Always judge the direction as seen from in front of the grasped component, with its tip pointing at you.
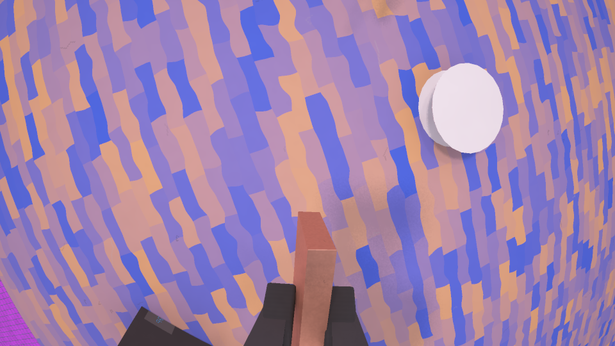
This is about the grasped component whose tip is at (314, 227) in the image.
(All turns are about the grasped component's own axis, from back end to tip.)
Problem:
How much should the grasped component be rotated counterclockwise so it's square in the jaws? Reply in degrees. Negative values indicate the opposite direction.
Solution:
-8.3
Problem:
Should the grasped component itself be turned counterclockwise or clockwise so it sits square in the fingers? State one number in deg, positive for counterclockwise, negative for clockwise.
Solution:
-8.3
